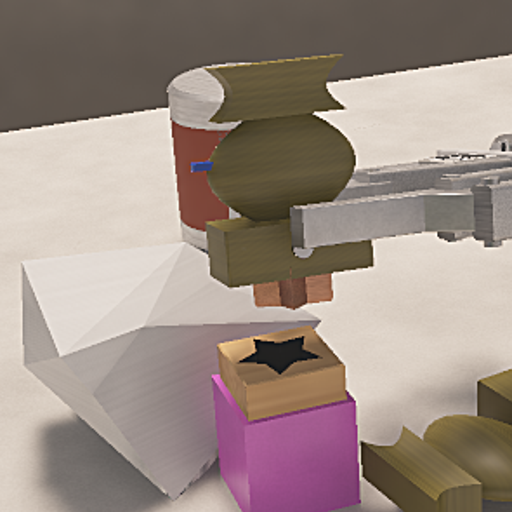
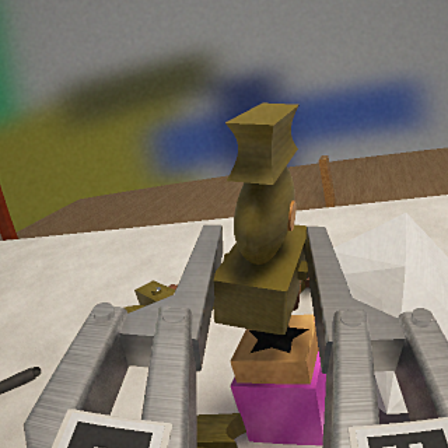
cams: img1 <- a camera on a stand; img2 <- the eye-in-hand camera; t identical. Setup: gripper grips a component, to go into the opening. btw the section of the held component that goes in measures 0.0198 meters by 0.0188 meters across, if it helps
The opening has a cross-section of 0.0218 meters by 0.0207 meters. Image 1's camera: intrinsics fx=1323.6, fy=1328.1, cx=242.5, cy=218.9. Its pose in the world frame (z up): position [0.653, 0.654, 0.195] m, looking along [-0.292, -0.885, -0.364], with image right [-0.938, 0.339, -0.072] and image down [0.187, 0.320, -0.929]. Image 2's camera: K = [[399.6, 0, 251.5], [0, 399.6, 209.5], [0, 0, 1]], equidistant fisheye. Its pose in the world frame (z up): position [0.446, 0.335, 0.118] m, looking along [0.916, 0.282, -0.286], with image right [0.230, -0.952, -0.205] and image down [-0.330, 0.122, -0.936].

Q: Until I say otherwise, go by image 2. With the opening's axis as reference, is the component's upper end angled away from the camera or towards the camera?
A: Towards
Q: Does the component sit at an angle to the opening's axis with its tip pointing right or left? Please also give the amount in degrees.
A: Left, 11°
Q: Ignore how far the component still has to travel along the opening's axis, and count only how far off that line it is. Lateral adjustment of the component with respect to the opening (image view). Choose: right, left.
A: Right
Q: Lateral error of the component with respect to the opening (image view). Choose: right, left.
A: Left
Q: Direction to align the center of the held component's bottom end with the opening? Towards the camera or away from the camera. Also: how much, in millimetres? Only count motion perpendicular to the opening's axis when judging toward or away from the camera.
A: Away, 5 mm
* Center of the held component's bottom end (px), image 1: [294, 301]
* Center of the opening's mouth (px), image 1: [279, 353]
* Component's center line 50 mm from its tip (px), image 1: [276, 103]
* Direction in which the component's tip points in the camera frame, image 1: [0.09, 0.98, 0.15]
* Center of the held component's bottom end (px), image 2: [265, 310]
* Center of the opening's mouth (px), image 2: [276, 336]
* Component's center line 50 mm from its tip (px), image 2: [267, 151]
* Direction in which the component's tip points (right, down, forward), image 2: [0.01, 0.92, 0.39]
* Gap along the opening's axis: 14 mm
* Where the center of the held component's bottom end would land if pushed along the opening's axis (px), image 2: [273, 345]
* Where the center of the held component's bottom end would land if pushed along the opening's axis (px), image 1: [297, 349]
